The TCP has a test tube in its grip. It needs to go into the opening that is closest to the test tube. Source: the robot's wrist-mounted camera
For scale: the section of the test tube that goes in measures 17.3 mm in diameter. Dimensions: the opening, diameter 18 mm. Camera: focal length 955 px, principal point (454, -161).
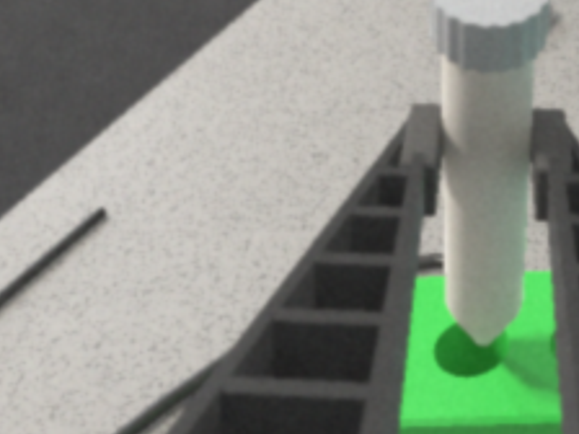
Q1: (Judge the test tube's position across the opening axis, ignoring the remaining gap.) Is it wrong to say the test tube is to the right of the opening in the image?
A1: No

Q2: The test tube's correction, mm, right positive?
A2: -3 mm

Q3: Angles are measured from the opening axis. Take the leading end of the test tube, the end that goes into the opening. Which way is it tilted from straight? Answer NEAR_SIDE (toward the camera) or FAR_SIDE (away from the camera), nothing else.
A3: FAR_SIDE

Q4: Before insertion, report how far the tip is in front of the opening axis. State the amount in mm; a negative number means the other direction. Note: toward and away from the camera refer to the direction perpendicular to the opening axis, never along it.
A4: 1

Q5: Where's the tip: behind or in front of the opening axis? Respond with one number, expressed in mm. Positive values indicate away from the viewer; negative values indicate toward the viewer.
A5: -1

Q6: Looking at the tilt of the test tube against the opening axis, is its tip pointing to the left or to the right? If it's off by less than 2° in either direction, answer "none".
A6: left

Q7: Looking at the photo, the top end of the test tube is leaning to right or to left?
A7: right

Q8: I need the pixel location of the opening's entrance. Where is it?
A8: (471, 346)

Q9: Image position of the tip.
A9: (483, 336)

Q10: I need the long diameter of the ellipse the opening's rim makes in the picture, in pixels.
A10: 77 px

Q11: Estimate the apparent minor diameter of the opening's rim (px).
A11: 58 px

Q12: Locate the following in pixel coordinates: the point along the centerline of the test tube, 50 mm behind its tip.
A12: (486, 192)

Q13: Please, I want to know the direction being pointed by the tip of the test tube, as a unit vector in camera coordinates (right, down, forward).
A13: [0.01, 0.86, 0.52]

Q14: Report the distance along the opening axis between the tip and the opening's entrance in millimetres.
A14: 3 mm

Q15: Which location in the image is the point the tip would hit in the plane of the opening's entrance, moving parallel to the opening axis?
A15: (485, 345)

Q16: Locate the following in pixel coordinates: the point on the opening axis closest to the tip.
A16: (469, 337)
